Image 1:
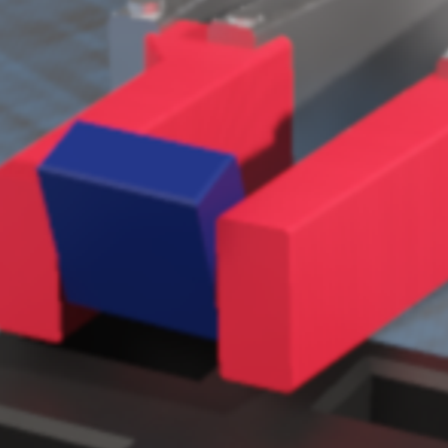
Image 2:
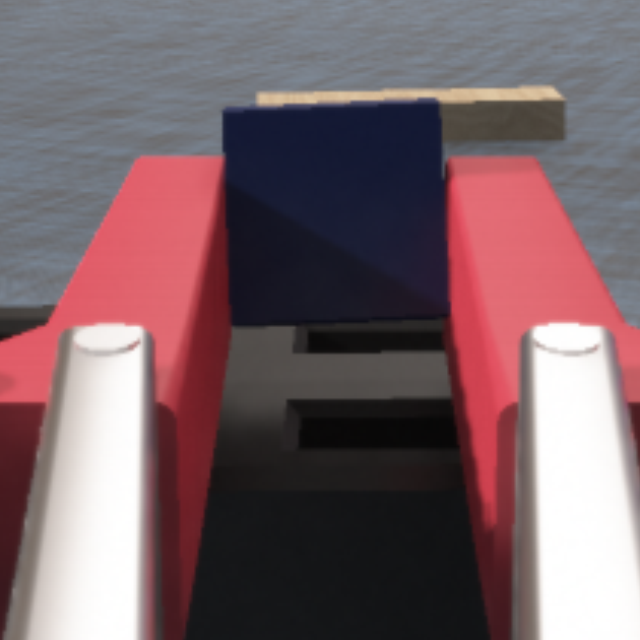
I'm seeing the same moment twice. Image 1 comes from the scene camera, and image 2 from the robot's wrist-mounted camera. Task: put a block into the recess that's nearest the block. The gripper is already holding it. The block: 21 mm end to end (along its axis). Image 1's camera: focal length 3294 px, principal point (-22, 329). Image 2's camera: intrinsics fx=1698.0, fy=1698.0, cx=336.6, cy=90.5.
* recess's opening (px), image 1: (138, 334)
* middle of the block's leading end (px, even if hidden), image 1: (164, 298)
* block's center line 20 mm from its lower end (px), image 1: (136, 167)
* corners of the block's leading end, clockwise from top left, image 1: (108, 257), (257, 293), (222, 340), (73, 302)
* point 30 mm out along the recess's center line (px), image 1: (120, 110)
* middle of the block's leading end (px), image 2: (340, 320)
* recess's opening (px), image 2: (415, 422)
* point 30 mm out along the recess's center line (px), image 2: (414, 118)
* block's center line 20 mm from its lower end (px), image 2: (331, 119)
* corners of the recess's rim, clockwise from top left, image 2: (300, 404), (527, 402), (539, 442), (296, 444)
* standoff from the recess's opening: 9 mm
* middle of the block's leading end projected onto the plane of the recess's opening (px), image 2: (341, 406)
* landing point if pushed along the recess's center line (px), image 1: (169, 363)

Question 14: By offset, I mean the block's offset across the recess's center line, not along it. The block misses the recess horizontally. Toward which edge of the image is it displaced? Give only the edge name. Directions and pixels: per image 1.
right

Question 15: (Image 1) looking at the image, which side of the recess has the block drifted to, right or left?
right

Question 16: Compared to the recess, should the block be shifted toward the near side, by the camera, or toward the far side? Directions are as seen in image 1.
Toward the far side, 8 mm.

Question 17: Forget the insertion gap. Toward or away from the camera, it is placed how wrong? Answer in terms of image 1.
Too much toward the camera

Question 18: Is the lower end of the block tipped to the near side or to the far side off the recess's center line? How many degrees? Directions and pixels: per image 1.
far side, 13°

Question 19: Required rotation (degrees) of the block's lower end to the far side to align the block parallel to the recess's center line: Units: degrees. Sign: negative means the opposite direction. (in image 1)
-13

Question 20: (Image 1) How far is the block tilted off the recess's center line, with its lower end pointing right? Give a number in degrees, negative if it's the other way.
6

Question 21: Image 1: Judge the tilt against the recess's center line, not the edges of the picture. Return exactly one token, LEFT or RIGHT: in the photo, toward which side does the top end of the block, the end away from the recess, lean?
LEFT

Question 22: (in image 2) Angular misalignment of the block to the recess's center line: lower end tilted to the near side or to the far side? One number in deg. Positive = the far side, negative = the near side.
-14

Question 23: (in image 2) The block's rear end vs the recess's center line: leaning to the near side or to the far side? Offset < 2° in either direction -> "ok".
far side
